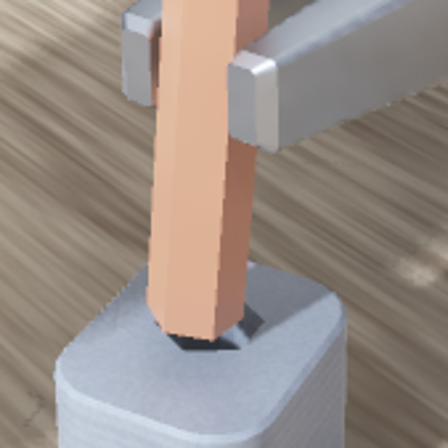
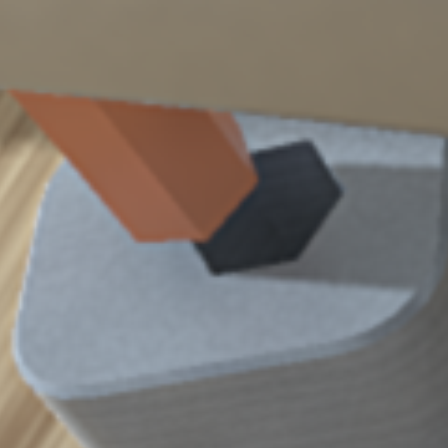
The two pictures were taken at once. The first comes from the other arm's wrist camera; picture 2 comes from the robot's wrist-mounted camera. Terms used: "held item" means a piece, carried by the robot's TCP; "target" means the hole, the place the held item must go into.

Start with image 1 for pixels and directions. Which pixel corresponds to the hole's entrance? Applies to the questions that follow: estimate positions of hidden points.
(209, 321)

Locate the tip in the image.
(194, 310)

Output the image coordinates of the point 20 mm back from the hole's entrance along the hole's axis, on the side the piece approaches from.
(207, 180)

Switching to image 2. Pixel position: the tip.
(188, 183)

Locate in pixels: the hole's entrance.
(262, 206)

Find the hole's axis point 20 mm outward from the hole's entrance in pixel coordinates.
(142, 26)

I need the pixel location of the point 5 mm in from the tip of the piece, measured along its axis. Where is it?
(158, 145)

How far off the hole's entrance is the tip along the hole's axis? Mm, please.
4.2 mm

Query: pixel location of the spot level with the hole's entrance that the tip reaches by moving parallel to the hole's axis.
(212, 218)

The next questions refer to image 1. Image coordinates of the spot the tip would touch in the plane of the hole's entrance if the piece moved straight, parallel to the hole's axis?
(195, 339)

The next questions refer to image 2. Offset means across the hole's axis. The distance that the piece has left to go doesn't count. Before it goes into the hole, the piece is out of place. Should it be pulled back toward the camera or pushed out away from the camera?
Pulled back

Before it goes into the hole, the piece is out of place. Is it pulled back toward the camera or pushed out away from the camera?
Pushed out

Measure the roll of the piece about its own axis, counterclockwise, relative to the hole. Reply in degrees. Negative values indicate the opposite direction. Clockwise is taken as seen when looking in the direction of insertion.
-11

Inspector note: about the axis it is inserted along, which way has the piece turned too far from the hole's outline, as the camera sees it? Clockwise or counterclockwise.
clockwise

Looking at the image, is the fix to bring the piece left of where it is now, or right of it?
The fix is to bring it right.

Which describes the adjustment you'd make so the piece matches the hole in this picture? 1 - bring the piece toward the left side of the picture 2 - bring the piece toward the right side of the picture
2

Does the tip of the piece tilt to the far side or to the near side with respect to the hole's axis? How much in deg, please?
4° to the far side

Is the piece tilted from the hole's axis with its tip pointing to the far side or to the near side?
far side

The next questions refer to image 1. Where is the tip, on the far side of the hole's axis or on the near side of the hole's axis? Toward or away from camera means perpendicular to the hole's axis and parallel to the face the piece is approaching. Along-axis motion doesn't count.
near side

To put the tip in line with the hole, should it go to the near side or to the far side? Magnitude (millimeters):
3.7 mm to the far side

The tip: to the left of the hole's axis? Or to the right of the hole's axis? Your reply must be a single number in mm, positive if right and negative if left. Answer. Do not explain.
-1.8
